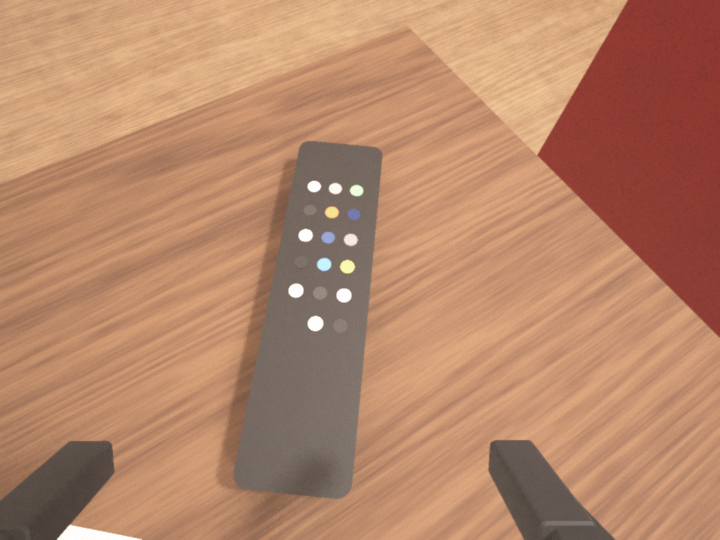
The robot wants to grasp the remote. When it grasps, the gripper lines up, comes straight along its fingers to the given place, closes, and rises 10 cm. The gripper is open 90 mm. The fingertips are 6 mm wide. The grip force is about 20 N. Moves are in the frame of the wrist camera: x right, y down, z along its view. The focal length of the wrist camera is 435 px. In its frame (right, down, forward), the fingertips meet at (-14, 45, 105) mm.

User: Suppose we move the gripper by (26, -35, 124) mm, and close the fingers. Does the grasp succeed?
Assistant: No.

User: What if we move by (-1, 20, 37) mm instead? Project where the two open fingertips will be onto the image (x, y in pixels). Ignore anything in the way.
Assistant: (174, 469) and (451, 468)

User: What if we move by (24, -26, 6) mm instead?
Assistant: (223, 344) and (574, 346)

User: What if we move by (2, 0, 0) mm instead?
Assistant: (124, 457) and (497, 456)
